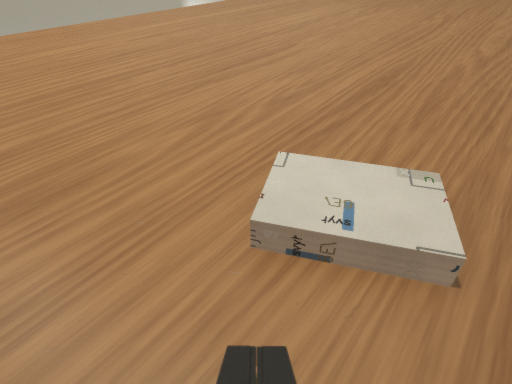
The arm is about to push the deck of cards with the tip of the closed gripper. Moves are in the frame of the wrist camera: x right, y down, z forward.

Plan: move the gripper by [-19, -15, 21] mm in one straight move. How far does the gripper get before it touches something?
All the way

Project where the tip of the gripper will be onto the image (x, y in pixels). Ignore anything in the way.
[207, 297]

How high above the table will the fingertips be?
11 mm

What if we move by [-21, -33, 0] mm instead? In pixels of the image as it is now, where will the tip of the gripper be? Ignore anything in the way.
[189, 259]

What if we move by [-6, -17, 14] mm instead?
[238, 298]
